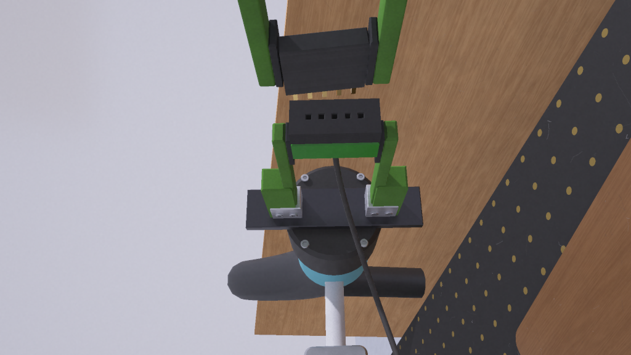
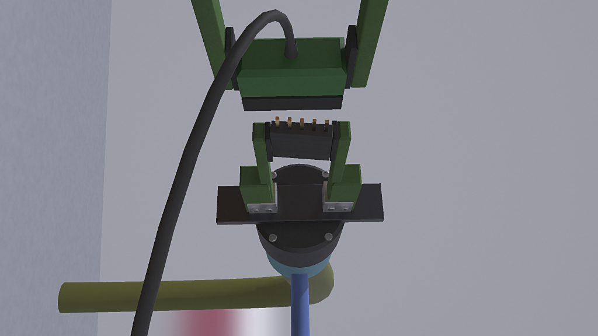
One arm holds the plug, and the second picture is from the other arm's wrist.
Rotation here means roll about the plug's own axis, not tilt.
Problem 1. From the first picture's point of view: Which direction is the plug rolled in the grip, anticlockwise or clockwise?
Anticlockwise
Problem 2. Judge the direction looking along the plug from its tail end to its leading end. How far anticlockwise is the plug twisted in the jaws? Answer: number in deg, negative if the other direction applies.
6
